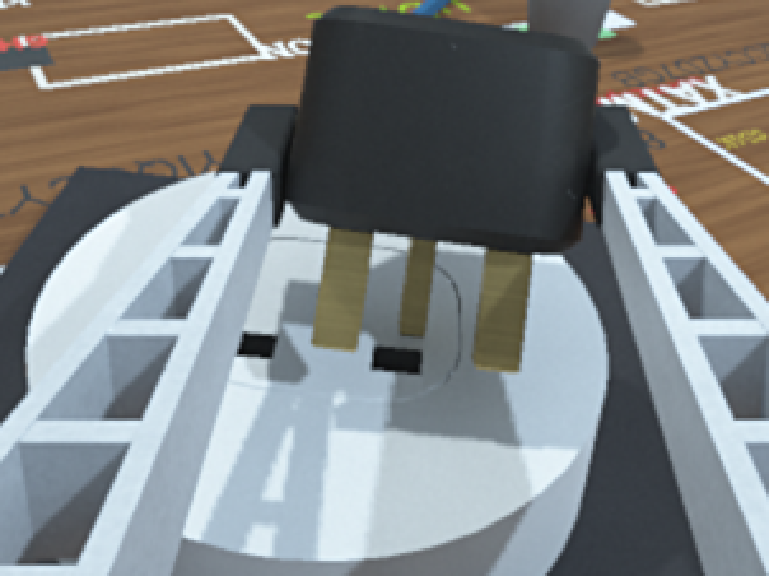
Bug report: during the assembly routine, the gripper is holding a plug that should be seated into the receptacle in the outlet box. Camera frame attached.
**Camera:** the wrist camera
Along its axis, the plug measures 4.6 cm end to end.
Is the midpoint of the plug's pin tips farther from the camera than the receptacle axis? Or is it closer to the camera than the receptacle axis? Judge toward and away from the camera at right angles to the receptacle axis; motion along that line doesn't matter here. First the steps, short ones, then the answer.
Tip at [412, 342], receptacle at [331, 310]
Gap along the axis ≈ 5.5 mm
Pushed straight in, it lands at [408, 373]
Its miss has a component of 54.6 px closer to the camera
Scale that way ≈ 4.54 px/mm
Offset = 54.6 / 4.54 = 12.0 mm
Answer: Closer

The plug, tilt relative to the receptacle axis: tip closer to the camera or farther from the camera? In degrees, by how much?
Closer, 29°

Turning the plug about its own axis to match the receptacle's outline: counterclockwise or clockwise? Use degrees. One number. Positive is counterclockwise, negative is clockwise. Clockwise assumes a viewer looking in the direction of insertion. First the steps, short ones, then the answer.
Across its tip, its midline runs from [315, 330] to [508, 355]
Matched to the receptacle, that would run from [315, 329] to [508, 355]
So it's rolled about 0°
Answer: 0
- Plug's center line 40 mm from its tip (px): [449, 70]
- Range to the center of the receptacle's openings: 15.8 cm
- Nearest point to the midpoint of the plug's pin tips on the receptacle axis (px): [334, 281]
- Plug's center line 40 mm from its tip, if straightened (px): [445, 96]
